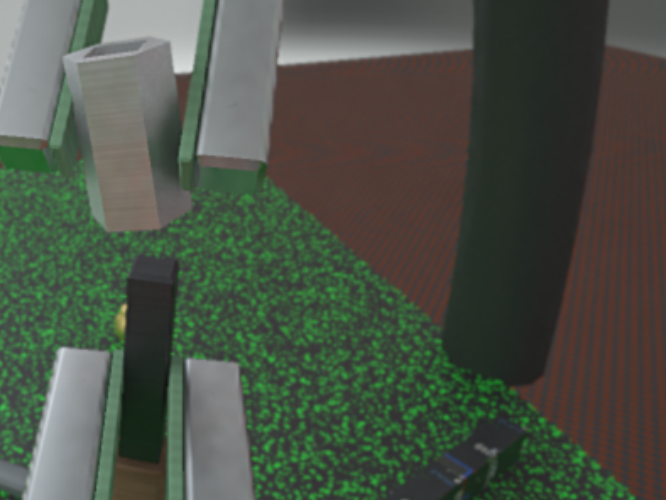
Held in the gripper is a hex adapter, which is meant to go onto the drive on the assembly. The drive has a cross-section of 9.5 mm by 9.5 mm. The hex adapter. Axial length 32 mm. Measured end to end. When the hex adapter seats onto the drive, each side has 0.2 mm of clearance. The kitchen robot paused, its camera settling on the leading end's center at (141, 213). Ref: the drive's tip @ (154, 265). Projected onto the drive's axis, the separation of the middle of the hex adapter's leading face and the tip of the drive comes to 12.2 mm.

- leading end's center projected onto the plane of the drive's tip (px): (138, 268)
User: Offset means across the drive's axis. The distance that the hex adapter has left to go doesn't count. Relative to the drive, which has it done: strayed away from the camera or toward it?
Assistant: toward
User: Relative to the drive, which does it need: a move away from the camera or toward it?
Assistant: away
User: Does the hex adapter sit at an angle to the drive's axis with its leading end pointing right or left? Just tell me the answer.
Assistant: right
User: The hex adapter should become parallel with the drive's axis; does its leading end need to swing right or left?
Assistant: left
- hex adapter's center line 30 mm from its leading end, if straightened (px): (150, 59)
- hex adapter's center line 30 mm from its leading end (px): (116, 60)
